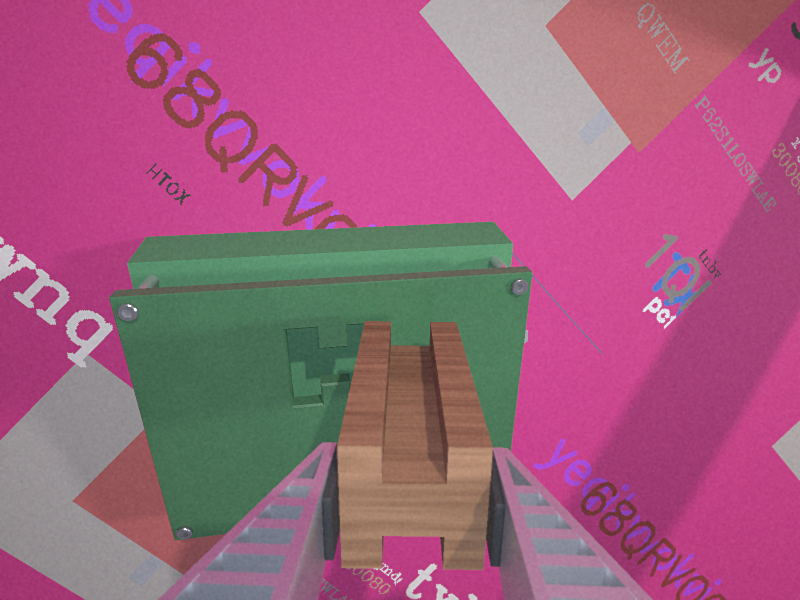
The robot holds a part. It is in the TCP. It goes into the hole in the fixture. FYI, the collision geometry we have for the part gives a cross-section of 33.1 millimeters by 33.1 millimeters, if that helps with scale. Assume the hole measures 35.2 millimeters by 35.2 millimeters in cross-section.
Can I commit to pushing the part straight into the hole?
Not yet. Swing the part's back end 8° right and 8° farther from the camera, pivoting on its leading end. Move the part 28.6 mm left and 4.1 mm farther from the camera. Then slide it straight in.
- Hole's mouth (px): [334, 366]
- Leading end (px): [409, 363]
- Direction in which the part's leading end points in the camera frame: [0.01, -0.30, 0.95]
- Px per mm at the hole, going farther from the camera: 2.1
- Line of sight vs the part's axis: 25°
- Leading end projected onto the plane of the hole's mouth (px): [403, 343]
